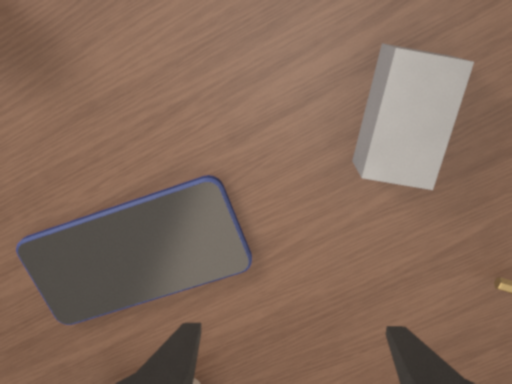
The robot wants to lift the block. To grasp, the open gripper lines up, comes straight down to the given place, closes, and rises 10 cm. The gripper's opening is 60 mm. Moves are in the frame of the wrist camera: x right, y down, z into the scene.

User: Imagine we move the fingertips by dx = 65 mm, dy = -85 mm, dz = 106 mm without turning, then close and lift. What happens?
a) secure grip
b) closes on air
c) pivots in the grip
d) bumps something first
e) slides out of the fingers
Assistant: a

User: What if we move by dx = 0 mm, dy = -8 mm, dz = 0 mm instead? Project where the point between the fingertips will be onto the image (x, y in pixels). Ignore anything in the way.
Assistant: [293, 303]

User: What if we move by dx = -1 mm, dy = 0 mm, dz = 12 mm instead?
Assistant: [287, 318]

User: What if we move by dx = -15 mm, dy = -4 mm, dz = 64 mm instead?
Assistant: [249, 281]

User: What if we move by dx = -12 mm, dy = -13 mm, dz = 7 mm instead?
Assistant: [256, 282]
